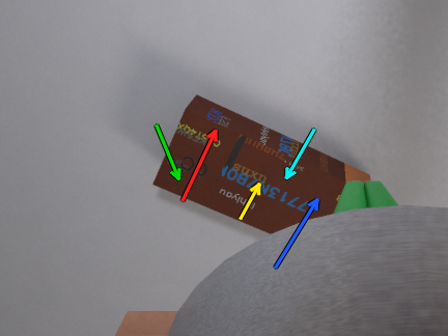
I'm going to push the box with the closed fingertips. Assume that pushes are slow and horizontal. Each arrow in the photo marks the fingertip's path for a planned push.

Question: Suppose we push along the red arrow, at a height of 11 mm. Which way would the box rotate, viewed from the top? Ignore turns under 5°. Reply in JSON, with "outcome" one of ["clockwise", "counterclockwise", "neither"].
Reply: {"outcome": "clockwise"}
